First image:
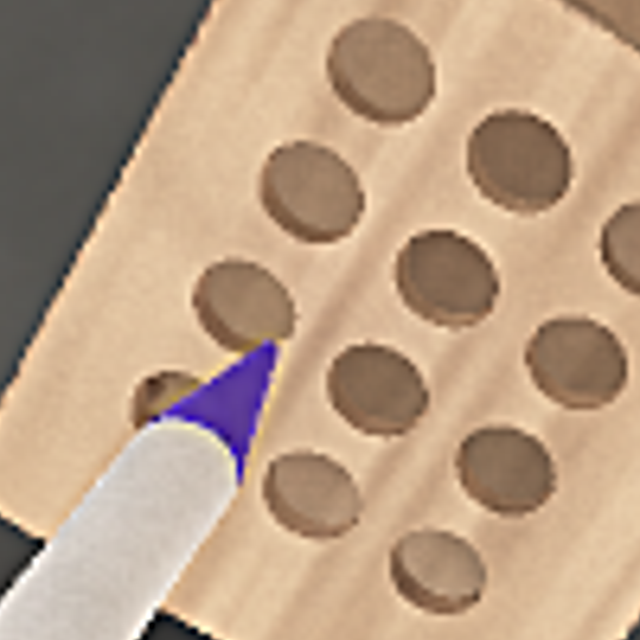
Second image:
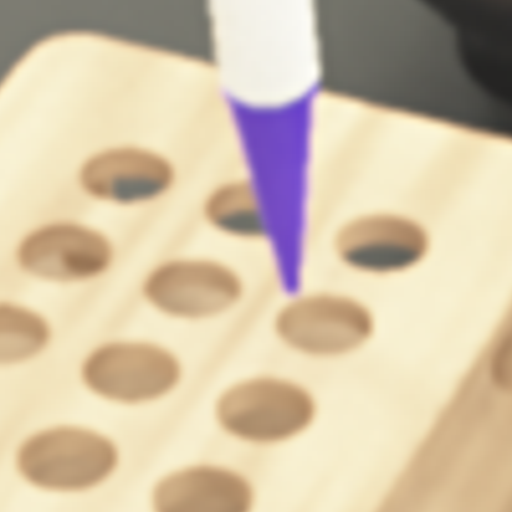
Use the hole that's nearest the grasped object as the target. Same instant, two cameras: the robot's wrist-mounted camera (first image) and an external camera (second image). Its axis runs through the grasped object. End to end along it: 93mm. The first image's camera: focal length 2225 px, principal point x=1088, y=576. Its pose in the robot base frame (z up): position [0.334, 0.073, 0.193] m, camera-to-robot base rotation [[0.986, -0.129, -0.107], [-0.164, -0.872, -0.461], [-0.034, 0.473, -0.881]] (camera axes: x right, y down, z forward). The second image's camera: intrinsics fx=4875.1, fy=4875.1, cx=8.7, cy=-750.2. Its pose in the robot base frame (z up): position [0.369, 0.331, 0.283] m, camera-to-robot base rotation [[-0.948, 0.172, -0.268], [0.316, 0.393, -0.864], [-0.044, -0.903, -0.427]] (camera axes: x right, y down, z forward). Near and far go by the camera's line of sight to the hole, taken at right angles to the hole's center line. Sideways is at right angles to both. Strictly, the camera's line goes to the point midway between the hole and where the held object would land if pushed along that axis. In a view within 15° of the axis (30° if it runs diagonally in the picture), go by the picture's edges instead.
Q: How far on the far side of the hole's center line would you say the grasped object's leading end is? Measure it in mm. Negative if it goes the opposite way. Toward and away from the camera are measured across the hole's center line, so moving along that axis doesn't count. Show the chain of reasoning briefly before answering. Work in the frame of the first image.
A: The first image: tip at x=269, y=350, hole at x=244, y=308
The second image: tip at x=292, y=290, hole at x=324, y=324
Let g be the gap along the axis, d the offset away from the first image's camera, and s the offset to the right in the first image
s ≈ 3.7 mm
In the first image it looks 1.2 mm out along the axis: 0.51 g + 0.86 d - 0.02 s = 1.2
In the second image it looks 2.8 mm out along the axis: 0.79 g + 0.5 d + 0.36 s = 2.8
Solving: g = 1.5 mm, d = 0.6 mm
Final answer: +0.6

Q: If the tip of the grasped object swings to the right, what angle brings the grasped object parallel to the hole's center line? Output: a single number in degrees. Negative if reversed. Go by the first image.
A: +3

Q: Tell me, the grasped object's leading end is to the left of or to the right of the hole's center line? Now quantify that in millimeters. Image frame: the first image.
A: right, 3.7 mm
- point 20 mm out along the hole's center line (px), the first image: x=145, y=407
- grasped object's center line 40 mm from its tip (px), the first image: x=95, y=586
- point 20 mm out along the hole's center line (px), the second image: x=320, y=128
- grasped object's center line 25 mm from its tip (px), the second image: x=265, y=46
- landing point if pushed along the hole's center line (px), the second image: x=292, y=305
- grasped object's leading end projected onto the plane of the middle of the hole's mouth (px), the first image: x=276, y=343

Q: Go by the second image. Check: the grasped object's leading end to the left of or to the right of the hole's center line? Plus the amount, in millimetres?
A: left, 2.7 mm

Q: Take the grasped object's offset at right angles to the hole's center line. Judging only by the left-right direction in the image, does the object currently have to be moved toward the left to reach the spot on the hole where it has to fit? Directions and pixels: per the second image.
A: No
